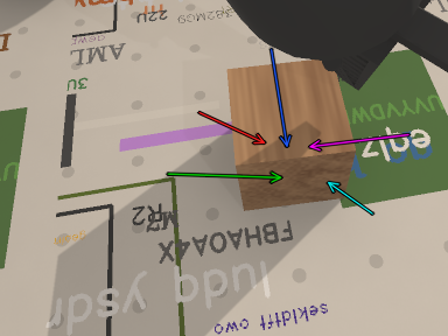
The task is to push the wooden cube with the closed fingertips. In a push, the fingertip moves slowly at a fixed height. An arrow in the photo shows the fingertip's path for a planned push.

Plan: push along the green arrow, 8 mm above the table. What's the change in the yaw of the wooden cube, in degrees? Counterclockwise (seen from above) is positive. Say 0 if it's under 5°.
29
